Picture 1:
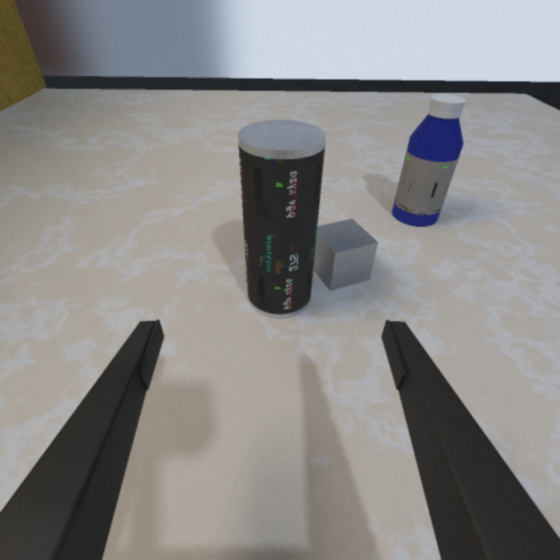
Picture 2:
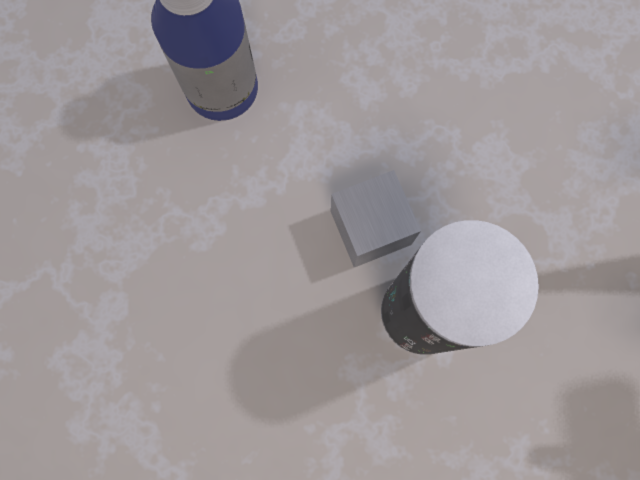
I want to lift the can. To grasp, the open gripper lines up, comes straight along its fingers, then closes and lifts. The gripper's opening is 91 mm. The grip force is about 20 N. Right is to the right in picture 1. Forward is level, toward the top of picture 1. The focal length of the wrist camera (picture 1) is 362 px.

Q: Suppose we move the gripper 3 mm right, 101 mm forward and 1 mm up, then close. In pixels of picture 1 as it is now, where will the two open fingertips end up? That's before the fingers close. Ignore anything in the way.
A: (206, 204) and (352, 206)

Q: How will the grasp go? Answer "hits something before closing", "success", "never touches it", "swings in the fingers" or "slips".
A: slips

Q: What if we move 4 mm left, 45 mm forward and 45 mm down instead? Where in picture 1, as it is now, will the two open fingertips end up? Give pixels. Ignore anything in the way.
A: (188, 322) and (344, 322)

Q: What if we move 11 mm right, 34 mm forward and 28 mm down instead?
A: (209, 315) and (379, 315)

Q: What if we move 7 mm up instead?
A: (158, 316) and (386, 316)

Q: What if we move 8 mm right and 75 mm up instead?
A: (139, 144) and (466, 148)
